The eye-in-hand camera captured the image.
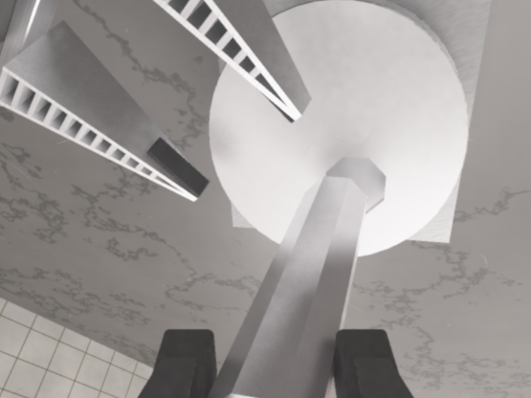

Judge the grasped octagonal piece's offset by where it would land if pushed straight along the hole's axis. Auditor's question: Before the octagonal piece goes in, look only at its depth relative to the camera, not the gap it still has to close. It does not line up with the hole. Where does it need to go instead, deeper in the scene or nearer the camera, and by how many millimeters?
Nearer the camera, 1.1 mm

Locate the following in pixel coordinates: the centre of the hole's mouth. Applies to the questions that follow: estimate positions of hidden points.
[354, 186]

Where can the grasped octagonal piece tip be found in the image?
[335, 204]

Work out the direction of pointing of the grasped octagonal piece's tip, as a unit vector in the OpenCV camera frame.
[0.25, -0.53, 0.81]

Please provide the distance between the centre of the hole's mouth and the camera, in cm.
19.7 cm

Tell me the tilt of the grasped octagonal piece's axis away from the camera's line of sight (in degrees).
25 degrees

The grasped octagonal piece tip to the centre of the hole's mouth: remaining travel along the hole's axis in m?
0.0177 m

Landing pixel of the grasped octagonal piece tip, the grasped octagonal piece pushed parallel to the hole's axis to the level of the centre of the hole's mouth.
[341, 186]

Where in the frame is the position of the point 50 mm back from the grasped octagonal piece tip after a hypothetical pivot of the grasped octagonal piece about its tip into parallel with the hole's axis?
[311, 278]
